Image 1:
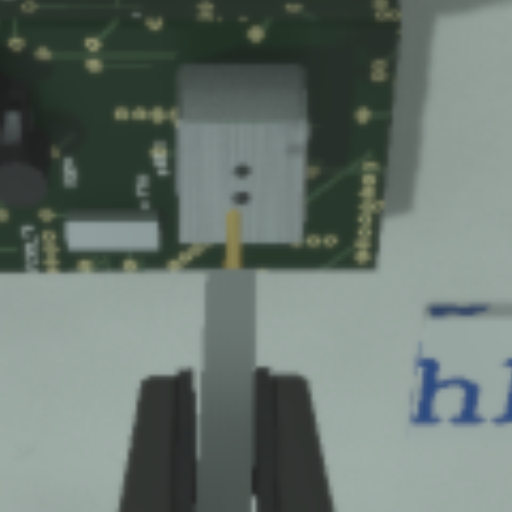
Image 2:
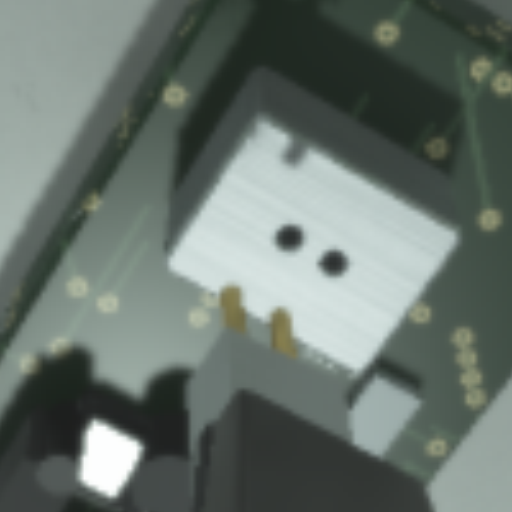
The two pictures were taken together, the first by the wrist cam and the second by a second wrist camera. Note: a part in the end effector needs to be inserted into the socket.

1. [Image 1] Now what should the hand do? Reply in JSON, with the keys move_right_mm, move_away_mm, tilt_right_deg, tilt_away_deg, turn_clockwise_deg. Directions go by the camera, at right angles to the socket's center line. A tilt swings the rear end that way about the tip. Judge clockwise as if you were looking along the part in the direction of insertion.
{"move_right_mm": 0.8, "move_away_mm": 3.8, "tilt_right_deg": 2, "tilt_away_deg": -6, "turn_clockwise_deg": 1}
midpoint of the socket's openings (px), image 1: (242, 186)
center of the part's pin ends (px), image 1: (234, 227)
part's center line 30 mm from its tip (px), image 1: (225, 494)
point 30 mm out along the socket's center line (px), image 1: (247, 407)
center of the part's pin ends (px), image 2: (255, 305)
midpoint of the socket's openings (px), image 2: (312, 251)
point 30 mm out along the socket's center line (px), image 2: (325, 487)
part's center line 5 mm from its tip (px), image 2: (261, 348)
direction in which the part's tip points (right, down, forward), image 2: [-0.07, -0.60, 0.79]
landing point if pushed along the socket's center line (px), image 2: (256, 235)
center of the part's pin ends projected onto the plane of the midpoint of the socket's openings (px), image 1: (232, 156)
